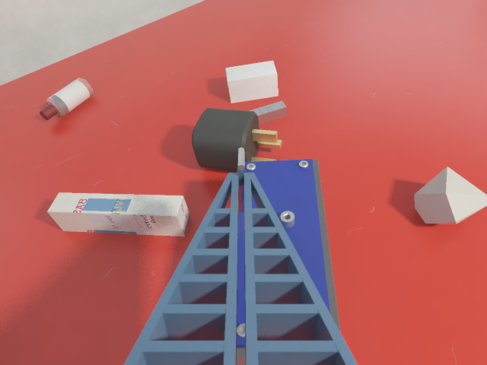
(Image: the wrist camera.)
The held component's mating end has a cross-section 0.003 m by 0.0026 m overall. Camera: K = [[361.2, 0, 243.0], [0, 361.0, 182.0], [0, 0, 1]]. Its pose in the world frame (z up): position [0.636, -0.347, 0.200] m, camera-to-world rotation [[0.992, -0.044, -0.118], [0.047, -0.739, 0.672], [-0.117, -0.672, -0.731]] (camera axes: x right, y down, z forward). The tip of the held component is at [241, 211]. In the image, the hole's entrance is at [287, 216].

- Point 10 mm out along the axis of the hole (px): [286, 204]
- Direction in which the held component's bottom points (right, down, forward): [-0.01, 0.80, 0.60]
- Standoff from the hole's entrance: 8.8 mm
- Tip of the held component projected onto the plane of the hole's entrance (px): [243, 221]
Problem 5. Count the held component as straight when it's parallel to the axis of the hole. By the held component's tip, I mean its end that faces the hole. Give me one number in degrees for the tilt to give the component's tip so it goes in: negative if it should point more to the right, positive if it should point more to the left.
-7°
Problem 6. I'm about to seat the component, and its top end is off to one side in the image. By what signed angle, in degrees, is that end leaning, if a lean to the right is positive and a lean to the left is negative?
7°
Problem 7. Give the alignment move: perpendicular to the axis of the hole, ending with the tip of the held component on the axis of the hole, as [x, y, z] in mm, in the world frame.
[22.3, 2.4, 0.0]
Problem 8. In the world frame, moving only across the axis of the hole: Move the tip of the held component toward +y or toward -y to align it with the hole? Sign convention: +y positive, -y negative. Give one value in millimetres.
2.4
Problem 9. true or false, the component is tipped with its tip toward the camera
true
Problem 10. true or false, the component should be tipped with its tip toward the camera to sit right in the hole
false
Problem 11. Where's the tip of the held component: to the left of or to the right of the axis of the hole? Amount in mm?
22.4 mm left
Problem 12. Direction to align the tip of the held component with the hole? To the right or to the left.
Right
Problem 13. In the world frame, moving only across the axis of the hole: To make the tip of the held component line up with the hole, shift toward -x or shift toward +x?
+x
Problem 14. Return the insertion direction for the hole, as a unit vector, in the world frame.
[0.00, 0.00, -1.00]
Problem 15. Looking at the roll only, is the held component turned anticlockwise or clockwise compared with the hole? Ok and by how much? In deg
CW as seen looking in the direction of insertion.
Hard to tell from this view: somewhere between 19 degrees clockwise and 30 degrees anticlockwise. A closer look or another angle would help.
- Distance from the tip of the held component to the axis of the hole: 22.4 mm
